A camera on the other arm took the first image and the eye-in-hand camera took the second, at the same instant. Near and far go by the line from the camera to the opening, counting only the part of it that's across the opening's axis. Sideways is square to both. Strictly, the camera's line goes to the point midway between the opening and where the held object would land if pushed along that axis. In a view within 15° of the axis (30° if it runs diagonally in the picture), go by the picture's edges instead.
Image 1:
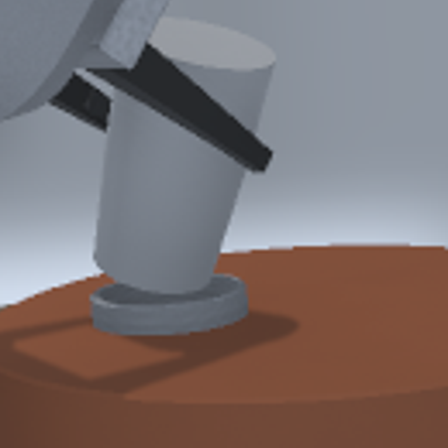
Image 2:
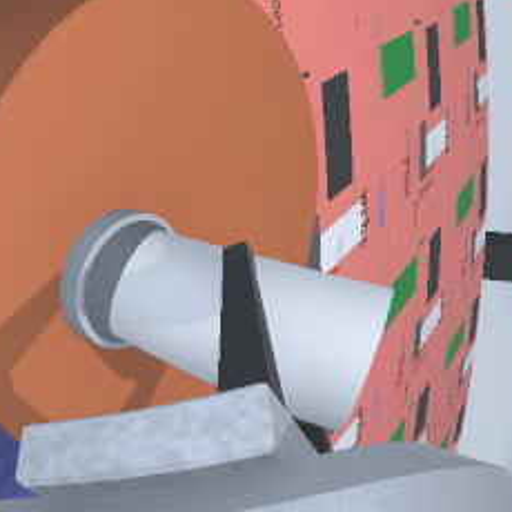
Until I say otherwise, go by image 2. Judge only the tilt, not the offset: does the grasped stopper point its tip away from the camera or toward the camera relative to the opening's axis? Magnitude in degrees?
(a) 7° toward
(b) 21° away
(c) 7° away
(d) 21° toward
d

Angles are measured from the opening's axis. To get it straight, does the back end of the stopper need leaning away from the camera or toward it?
Toward the camera

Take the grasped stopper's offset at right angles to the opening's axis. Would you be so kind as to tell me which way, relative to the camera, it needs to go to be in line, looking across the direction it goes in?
Away from the camera

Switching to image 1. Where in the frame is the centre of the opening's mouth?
(168, 288)

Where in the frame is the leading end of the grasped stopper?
(152, 265)

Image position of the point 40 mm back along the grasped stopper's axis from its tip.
(194, 67)

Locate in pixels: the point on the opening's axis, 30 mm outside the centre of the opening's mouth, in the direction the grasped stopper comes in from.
(154, 130)

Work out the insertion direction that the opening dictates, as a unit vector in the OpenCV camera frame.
[0.09, 0.95, 0.31]

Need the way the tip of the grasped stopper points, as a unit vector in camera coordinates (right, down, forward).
[-0.17, 0.83, 0.54]

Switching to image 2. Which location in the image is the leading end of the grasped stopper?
(140, 284)

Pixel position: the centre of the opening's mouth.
(135, 283)

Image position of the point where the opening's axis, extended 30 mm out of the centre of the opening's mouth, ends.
(261, 324)

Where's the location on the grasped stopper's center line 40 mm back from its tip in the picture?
(342, 353)

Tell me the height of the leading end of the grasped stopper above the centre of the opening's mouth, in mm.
4.2 mm

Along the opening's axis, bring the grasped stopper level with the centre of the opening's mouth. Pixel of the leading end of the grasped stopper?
(125, 278)

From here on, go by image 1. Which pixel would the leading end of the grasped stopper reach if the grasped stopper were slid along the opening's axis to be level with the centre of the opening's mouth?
(154, 287)

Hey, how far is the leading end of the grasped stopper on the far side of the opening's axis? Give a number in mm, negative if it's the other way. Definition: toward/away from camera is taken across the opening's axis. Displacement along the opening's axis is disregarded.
2.2
